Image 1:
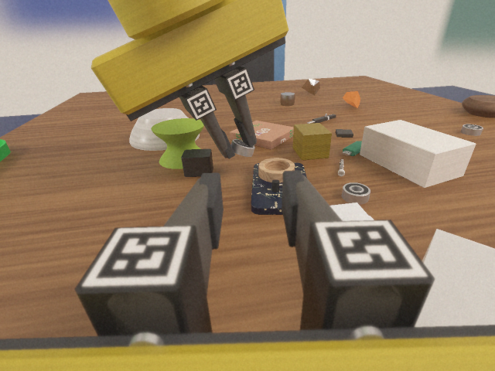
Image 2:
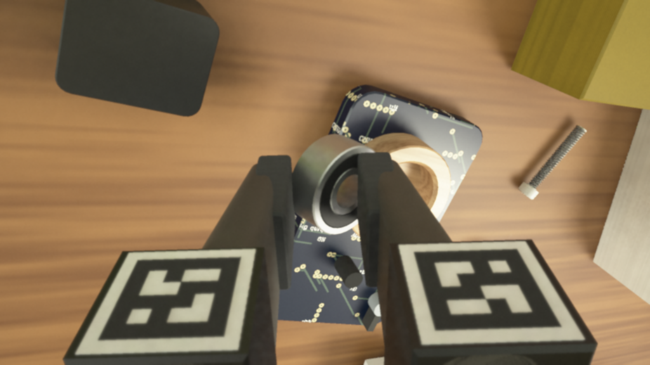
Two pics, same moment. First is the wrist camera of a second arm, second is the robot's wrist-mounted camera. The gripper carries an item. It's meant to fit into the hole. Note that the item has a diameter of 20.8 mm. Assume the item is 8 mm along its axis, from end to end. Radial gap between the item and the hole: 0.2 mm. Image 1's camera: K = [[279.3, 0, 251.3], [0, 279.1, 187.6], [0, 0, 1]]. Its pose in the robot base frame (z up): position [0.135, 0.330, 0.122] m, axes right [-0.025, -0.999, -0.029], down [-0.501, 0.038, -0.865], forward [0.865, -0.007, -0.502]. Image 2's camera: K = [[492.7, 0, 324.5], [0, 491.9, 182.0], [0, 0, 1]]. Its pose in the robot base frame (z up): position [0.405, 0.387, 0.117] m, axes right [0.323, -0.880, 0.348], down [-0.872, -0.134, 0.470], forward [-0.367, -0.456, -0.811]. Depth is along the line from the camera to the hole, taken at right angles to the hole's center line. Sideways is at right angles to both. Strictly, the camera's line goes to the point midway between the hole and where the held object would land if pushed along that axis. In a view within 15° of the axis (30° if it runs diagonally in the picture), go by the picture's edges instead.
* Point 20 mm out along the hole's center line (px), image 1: (276, 143)
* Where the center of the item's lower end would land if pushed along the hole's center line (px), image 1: (241, 162)
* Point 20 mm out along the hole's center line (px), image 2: (440, 239)
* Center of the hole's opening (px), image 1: (276, 164)
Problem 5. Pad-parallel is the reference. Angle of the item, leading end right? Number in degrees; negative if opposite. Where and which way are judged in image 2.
-41
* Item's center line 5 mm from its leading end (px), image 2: (340, 186)
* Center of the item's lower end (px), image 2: (325, 177)
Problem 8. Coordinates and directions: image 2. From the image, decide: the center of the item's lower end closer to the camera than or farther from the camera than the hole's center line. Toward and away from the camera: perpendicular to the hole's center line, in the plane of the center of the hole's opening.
Closer
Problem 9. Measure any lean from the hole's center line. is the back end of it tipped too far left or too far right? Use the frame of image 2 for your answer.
right
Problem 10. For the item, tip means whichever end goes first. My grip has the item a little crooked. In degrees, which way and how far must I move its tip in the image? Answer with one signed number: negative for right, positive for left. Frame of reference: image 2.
-17°
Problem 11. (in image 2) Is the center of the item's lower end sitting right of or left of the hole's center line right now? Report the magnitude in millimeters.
11 mm left
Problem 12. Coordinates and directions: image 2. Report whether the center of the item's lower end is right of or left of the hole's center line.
Left
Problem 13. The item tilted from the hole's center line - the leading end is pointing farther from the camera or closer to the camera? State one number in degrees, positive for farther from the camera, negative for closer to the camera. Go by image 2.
-13
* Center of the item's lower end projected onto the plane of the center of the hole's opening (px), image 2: (310, 158)
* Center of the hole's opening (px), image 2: (401, 198)
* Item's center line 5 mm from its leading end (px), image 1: (242, 146)
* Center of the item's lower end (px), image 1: (241, 152)
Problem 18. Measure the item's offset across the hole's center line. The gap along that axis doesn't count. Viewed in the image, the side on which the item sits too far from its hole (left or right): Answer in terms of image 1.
Left
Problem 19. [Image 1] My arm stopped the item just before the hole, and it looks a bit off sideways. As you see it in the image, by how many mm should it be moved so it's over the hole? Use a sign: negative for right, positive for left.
-31 mm
